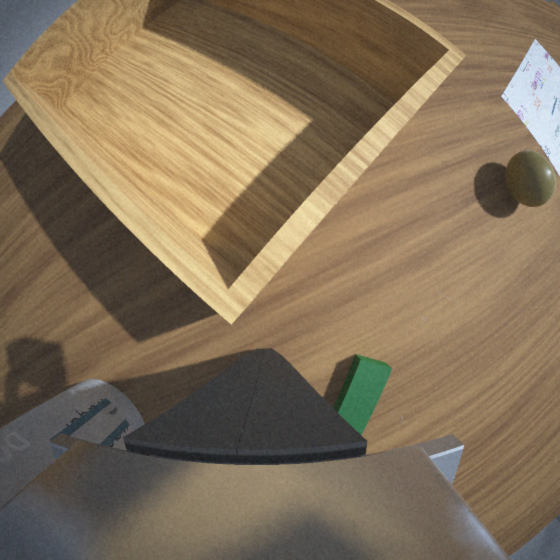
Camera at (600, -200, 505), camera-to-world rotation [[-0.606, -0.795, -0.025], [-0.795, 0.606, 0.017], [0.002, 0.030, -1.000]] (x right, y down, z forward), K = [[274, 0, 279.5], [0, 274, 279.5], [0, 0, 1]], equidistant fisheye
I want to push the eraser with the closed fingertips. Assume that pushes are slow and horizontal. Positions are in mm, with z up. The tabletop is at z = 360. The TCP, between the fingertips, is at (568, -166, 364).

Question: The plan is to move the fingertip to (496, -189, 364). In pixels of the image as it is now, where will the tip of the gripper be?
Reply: (369, 423)

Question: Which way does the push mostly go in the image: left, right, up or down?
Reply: right

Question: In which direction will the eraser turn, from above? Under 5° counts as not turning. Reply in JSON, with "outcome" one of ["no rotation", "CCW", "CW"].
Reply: {"outcome": "CCW"}

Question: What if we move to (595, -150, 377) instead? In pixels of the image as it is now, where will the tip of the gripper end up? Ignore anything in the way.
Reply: (204, 342)

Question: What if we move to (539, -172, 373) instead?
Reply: (306, 398)

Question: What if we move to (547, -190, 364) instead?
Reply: (324, 362)
